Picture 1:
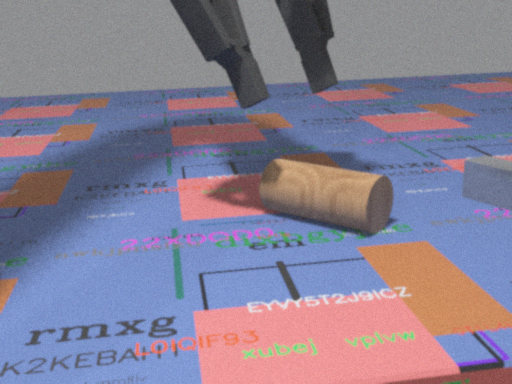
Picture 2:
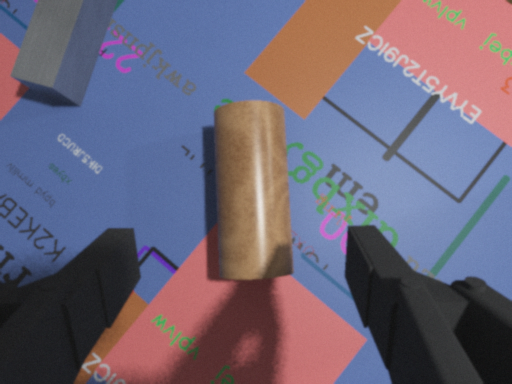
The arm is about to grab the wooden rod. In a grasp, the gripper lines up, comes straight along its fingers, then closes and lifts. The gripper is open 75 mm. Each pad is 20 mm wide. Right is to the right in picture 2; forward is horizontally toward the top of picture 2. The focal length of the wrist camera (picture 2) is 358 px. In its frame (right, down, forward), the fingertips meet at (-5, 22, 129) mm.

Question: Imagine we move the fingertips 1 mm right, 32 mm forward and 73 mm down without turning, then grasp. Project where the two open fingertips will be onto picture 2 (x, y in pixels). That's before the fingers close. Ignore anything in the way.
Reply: (187, 189) and (318, 187)

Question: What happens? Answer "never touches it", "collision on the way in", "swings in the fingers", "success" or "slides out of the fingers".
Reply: success
